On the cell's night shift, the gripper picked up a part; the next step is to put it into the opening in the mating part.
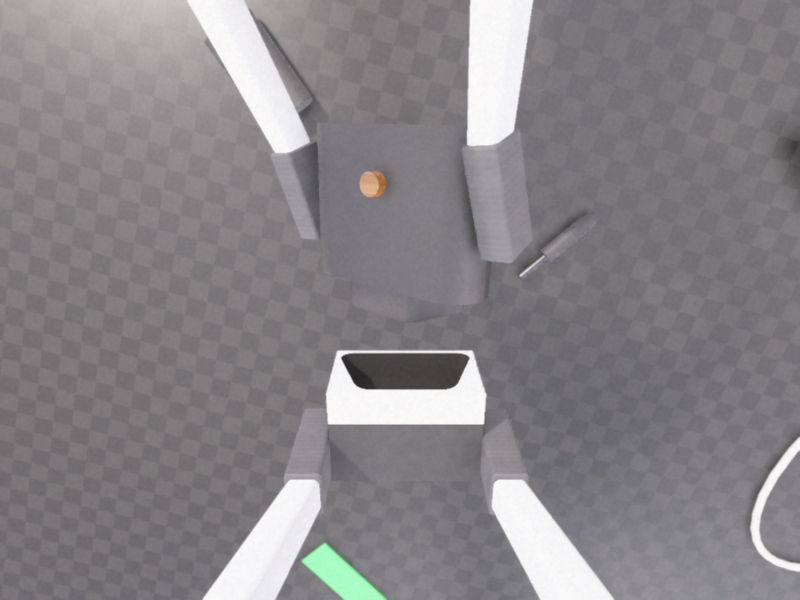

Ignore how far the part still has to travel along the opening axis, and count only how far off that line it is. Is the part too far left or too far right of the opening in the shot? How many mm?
Left, 2.1 mm
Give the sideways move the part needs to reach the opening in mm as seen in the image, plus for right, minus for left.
+2.1 mm
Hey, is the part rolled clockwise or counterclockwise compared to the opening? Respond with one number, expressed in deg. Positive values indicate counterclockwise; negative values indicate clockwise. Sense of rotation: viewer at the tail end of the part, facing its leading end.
-39
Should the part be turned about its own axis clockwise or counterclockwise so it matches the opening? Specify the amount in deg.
counterclockwise, 39°
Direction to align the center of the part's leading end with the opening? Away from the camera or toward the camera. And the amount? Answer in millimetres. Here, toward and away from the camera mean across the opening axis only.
toward, 18.4 mm
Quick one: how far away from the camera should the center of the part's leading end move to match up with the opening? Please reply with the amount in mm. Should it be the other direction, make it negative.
-18.4
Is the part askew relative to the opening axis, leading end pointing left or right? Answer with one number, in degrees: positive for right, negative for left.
-1
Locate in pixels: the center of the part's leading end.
(398, 306)
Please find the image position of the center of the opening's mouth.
(405, 370)
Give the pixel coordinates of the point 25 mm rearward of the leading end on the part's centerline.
(400, 225)
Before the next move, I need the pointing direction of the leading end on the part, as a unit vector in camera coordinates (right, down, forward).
[-0.02, 0.95, 0.32]
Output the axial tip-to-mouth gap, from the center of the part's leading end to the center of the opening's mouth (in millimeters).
12.1 mm
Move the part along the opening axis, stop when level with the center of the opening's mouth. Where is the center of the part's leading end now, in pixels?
(398, 341)
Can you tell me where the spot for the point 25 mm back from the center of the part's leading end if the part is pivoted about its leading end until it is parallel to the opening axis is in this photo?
(398, 225)
